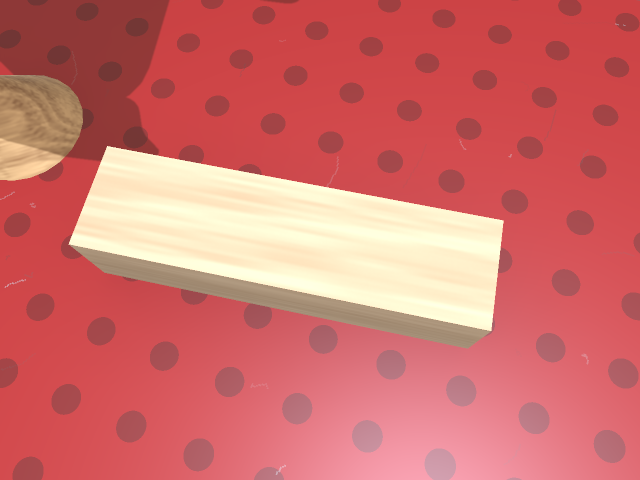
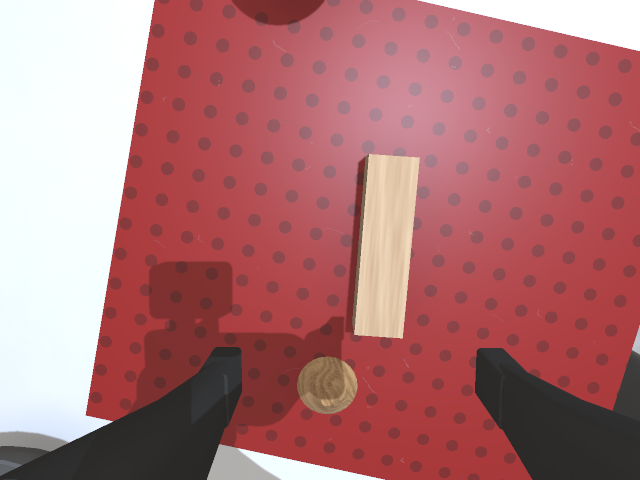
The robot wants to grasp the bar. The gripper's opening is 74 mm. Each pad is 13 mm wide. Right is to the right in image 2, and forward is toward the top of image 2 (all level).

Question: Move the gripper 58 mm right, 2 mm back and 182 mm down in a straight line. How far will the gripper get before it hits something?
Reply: All the way
